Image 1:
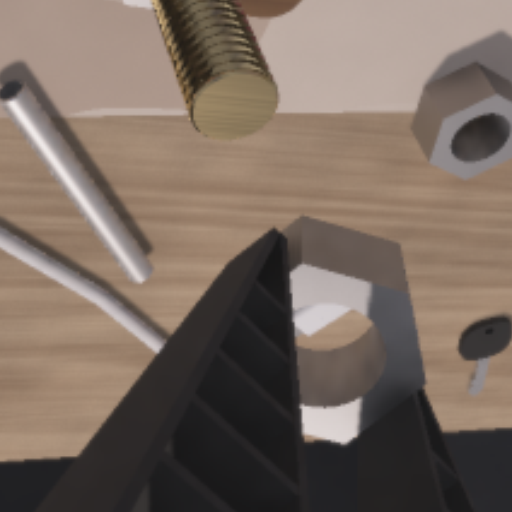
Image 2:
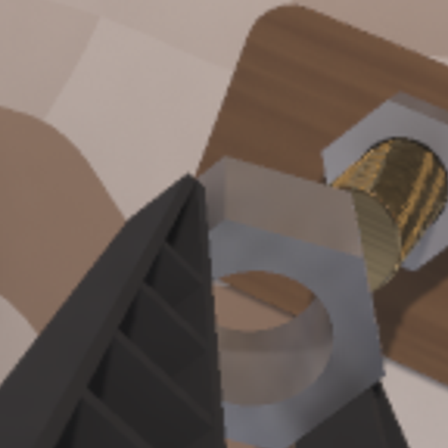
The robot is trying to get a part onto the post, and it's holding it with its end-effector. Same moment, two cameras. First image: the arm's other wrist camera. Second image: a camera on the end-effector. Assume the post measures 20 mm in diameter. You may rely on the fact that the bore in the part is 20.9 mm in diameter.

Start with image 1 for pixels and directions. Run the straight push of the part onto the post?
Not yet. Swing the part's back end 11° right and 23° to the far side, pivoting on its leading end. Move the part 2.1 mm left and 7.2 mm to the near side. Then guide it straight on.
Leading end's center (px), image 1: (322, 301)
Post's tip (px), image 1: (235, 107)
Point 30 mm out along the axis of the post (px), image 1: (273, 208)
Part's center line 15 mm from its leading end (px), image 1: (324, 349)
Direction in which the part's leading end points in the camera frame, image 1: [-0.04, -0.35, 0.93]
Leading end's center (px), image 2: (251, 268)
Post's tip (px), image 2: (346, 242)
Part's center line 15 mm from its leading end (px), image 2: (253, 330)
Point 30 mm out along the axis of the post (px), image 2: (307, 283)
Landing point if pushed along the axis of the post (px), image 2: (325, 204)
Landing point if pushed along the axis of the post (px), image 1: (253, 126)
